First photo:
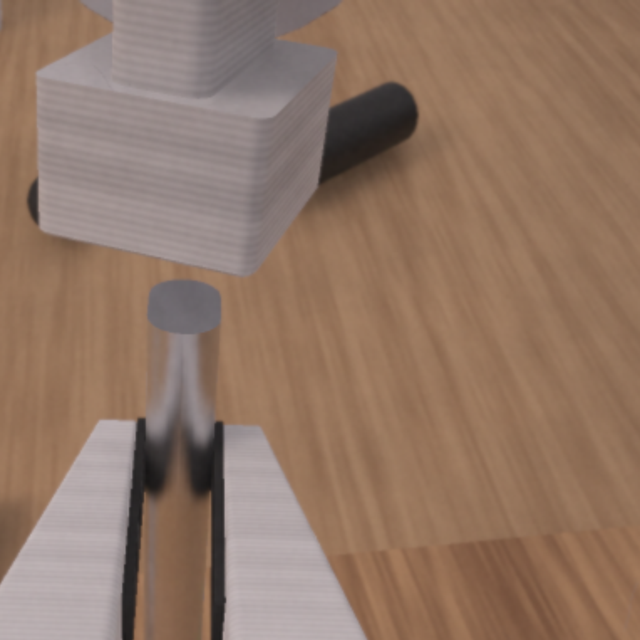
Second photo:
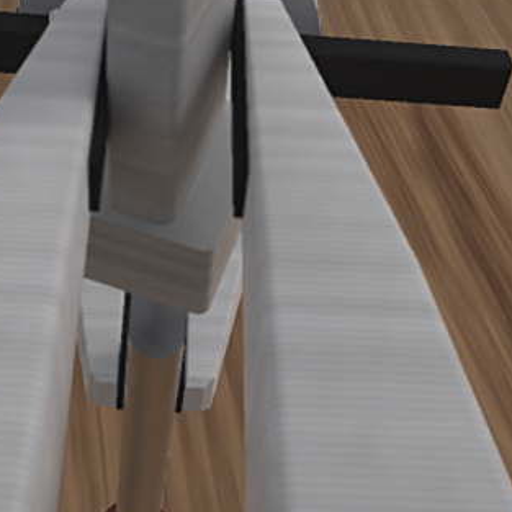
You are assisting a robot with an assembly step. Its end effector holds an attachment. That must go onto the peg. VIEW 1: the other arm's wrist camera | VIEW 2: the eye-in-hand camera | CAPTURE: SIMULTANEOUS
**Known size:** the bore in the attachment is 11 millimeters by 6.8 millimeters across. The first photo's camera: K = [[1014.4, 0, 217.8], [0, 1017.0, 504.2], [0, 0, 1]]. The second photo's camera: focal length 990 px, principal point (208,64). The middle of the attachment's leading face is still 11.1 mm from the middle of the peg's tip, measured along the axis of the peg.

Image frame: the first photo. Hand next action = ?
Roll the attachment 18° anticlockwise, as seen from its rear end. Move the attachment 5 mm away from the viewer. Then push it straight on.
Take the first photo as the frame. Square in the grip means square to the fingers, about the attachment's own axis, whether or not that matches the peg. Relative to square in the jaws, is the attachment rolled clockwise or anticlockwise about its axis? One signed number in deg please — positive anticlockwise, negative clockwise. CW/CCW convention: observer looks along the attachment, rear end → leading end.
-18
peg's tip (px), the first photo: (184,305)
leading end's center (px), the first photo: (188,207)
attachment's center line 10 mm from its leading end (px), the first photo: (197,75)
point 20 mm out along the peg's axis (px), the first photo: (193,71)
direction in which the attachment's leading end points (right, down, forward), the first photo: [-0.09, 0.79, 0.61]
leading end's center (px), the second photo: (165,222)
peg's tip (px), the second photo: (157,317)
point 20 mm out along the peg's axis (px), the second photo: (169,206)
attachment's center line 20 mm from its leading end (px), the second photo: (172,94)
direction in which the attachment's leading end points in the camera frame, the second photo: [-0.06, 0.74, 0.66]
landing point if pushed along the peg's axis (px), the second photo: (159,281)
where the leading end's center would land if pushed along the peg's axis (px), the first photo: (183,332)
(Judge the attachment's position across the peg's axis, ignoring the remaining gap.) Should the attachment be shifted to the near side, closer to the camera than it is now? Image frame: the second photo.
Yes
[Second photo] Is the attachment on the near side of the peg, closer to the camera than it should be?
No
